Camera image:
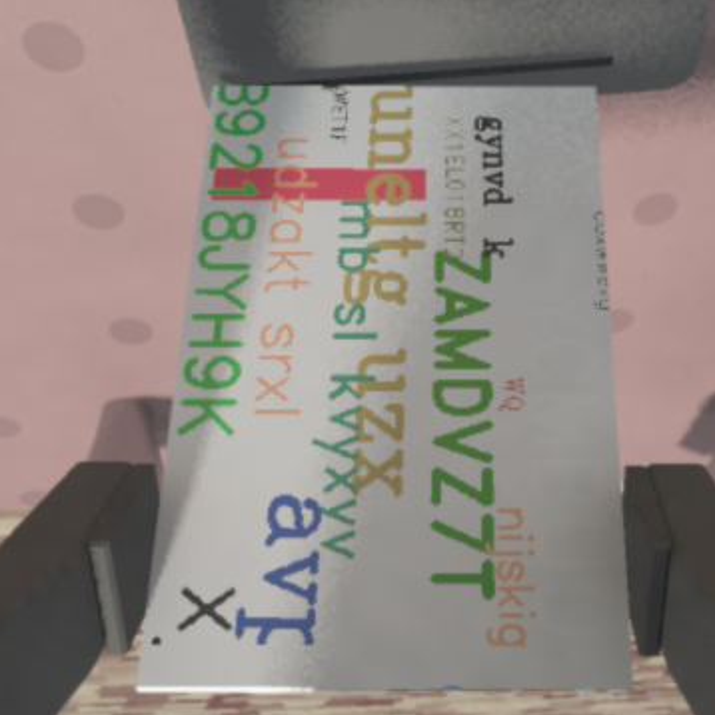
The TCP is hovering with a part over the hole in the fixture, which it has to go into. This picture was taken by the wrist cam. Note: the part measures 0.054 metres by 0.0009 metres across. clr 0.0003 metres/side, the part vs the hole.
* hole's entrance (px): (428, 75)
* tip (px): (404, 87)
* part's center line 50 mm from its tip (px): (394, 399)
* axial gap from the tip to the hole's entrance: 5 mm
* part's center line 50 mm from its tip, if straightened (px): (439, 377)
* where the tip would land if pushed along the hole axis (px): (401, 61)

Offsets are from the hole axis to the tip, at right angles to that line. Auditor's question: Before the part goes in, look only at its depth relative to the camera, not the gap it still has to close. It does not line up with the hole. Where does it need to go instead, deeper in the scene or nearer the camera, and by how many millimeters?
Deeper in the scene, 3 mm

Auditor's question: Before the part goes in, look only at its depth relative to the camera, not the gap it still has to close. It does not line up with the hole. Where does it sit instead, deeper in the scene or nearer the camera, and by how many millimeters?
Nearer the camera, 3 mm

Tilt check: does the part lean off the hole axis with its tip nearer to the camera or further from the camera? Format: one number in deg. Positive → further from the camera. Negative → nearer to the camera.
-5

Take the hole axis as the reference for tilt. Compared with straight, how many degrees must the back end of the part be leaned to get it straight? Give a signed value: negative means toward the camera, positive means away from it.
-5°

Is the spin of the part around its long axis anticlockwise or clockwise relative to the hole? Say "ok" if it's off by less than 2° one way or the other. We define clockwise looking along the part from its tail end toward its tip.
ok
